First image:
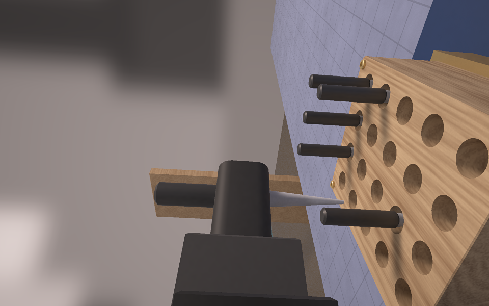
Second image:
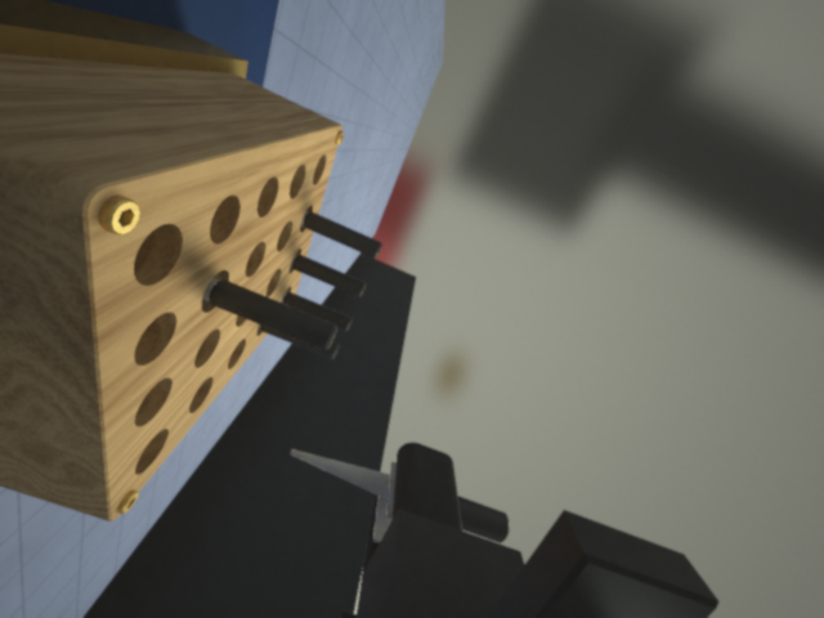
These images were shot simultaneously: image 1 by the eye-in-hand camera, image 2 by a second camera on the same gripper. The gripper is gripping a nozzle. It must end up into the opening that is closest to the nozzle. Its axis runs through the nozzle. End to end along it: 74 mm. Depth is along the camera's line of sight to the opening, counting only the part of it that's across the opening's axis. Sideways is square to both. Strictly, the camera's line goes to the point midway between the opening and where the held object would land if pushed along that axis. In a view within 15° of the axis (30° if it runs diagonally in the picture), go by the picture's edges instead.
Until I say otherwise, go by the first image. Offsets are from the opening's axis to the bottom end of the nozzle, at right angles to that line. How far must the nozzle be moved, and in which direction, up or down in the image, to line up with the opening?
2.3 mm down
